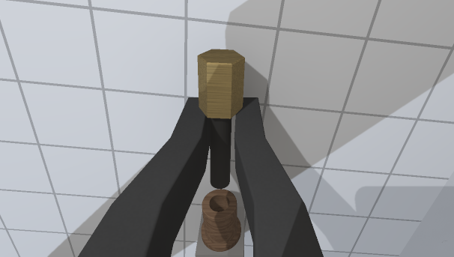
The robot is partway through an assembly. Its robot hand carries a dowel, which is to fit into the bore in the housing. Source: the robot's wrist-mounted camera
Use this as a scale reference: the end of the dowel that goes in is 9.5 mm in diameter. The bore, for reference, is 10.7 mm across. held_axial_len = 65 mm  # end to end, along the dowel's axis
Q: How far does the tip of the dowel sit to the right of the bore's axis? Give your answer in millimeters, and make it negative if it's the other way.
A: 1
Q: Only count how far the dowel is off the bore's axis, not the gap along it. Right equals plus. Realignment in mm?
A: -1 mm
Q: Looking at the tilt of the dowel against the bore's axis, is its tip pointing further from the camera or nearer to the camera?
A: Nearer
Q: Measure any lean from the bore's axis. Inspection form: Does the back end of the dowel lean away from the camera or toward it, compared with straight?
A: The back end leans 3° away from the camera.
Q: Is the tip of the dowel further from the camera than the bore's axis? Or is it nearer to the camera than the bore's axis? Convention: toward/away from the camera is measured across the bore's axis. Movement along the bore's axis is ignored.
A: Nearer
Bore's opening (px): (219, 202)
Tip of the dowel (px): (220, 181)
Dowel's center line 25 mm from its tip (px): (220, 139)
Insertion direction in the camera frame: [0.00, 0.88, 0.48]
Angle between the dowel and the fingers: 97°
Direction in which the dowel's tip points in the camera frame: [-0.05, 0.91, 0.42]
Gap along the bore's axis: 18 mm
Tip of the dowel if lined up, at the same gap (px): (217, 177)
